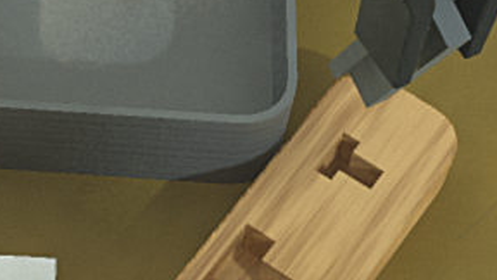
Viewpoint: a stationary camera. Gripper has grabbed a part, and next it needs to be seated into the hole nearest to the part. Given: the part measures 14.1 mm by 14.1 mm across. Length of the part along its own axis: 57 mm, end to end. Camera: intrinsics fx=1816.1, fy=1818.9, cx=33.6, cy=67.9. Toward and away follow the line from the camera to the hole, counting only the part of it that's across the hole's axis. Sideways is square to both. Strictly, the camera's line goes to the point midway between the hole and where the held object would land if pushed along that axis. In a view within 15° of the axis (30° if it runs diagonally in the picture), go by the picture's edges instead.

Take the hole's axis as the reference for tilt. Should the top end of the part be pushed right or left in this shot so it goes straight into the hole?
Left.

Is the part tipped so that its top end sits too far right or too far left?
right

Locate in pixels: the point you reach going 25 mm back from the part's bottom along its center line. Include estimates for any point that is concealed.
(397, 52)

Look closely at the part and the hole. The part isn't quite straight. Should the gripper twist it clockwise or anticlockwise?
anticlockwise

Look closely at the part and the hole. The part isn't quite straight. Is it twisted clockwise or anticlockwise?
clockwise

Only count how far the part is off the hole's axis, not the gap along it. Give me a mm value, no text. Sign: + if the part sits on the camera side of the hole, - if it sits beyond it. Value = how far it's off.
4.8

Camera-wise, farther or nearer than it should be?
Nearer

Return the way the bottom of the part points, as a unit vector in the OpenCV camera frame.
[-0.14, 0.25, 0.96]

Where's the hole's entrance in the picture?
(353, 165)

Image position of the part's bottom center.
(364, 78)

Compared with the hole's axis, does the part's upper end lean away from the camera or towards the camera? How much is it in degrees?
towards, 17 degrees

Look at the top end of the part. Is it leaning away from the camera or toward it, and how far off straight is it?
Toward the camera, 17 degrees

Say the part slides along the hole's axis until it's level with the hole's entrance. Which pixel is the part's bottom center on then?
(333, 174)

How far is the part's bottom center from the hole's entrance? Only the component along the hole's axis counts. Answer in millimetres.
46.2 mm

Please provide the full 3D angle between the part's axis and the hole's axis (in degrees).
21 degrees
